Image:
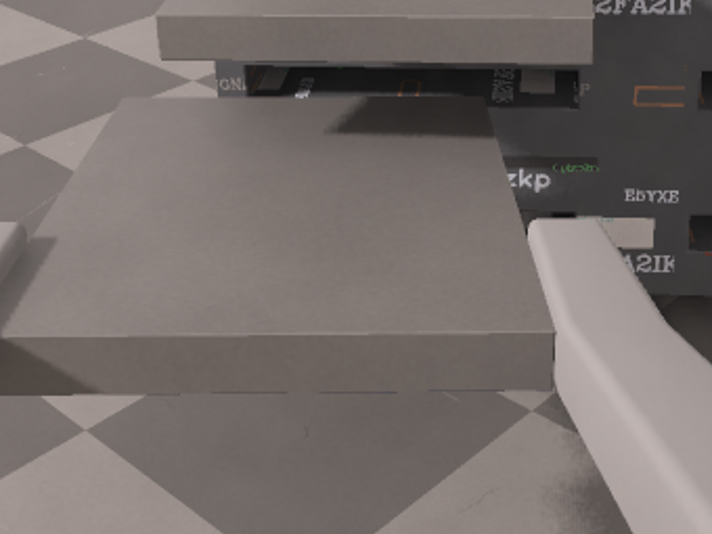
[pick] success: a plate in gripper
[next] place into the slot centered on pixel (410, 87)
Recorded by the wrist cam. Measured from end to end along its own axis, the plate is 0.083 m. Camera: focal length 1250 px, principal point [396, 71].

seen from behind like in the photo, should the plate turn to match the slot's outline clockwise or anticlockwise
anticlockwise

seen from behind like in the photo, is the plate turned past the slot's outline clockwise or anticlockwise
clockwise

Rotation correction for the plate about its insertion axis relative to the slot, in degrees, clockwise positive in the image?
-2

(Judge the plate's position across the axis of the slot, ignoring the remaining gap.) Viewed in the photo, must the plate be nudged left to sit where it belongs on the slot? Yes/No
No

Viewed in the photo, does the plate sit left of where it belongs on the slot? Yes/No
Yes

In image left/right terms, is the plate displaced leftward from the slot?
Yes

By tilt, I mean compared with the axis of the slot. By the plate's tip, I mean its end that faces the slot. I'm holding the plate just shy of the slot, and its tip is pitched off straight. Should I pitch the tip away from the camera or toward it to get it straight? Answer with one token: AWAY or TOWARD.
TOWARD

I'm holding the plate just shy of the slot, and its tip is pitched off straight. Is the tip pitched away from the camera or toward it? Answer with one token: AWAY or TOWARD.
AWAY

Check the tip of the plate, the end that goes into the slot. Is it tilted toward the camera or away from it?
Away from it

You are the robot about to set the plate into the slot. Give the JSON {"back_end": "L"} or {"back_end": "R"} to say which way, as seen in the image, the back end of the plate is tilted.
{"back_end": "R"}

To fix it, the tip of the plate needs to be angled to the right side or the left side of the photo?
It needs to be angled to the right side.
